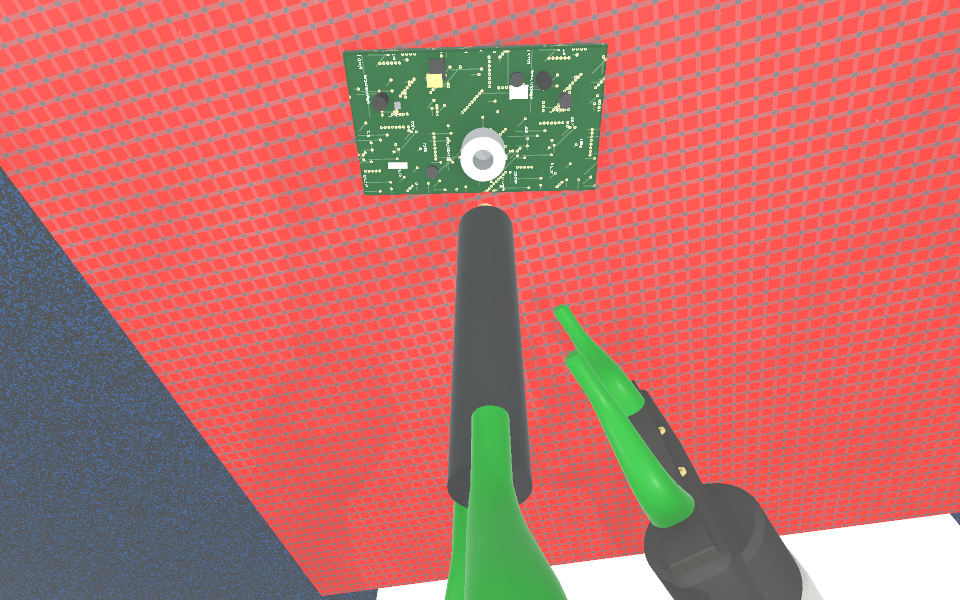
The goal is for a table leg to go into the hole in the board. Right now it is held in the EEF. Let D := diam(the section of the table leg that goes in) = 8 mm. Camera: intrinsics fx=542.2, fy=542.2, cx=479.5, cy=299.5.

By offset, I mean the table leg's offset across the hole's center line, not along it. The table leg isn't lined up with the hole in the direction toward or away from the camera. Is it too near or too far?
Too far
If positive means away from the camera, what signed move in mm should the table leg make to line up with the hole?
-6 mm
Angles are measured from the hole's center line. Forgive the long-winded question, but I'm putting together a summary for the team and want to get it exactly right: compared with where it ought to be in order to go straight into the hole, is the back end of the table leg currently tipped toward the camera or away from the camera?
Away
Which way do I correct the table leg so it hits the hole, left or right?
left
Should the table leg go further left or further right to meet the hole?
left
